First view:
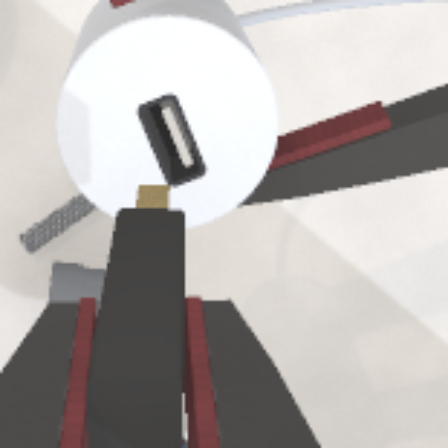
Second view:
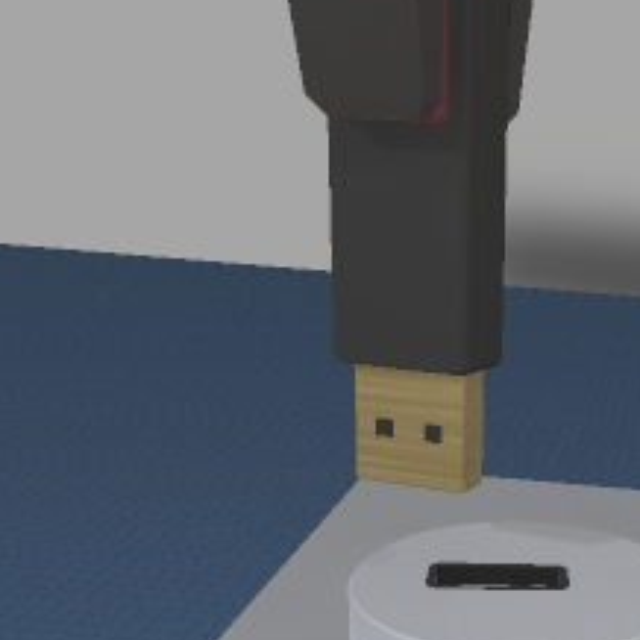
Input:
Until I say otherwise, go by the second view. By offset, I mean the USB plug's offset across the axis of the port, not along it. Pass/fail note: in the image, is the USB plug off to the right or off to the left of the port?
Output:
Off to the left
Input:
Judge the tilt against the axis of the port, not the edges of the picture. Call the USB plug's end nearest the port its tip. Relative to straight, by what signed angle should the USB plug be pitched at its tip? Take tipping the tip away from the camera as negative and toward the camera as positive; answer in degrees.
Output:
-2.6°
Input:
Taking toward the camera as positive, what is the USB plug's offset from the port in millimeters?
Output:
-7 mm
